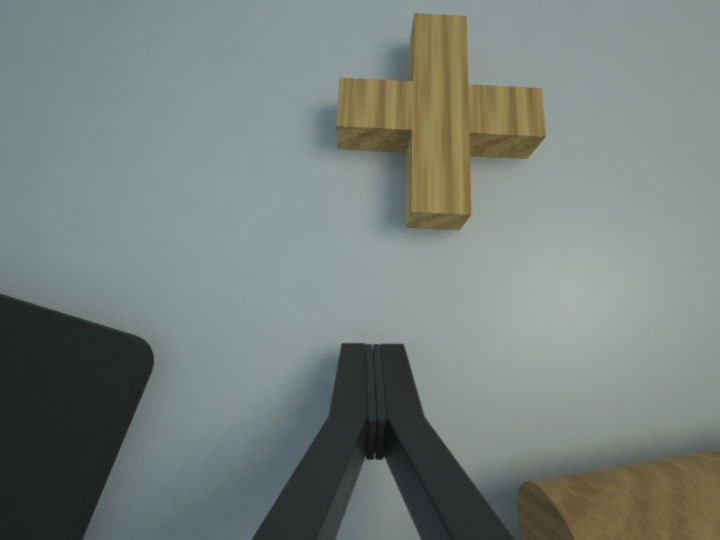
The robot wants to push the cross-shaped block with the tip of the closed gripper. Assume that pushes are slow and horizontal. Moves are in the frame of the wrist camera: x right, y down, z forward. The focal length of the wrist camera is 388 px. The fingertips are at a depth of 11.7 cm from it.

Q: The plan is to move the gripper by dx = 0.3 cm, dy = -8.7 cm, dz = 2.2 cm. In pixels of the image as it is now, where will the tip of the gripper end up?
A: (377, 105)

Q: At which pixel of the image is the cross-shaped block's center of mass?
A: (436, 119)

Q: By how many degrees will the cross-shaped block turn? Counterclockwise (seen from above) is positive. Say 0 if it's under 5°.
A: -17

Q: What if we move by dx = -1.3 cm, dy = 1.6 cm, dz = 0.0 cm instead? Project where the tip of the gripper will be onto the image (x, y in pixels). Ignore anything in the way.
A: (328, 416)

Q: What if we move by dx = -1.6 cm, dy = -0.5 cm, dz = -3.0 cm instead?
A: (304, 371)

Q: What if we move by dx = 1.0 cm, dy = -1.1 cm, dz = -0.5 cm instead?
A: (408, 326)

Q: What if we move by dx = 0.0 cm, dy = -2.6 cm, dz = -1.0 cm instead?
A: (373, 277)
